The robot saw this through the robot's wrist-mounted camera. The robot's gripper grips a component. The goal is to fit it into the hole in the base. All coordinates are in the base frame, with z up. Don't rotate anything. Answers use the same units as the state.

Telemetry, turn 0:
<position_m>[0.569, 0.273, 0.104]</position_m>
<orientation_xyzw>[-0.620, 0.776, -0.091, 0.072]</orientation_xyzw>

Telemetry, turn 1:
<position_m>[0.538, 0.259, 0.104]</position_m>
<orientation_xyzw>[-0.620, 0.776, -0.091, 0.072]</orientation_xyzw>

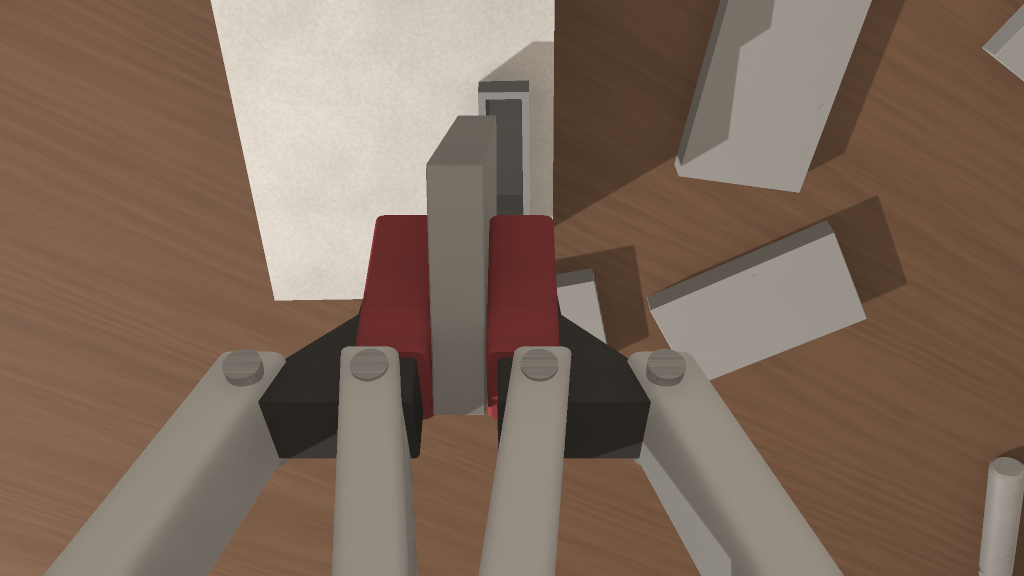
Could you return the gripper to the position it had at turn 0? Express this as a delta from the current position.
[0.031, 0.014, 0.000]
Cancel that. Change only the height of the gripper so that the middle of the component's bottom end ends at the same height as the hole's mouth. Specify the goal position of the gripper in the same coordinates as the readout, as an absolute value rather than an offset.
[0.538, 0.259, 0.076]
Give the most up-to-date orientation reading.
[-0.620, 0.776, -0.091, 0.072]
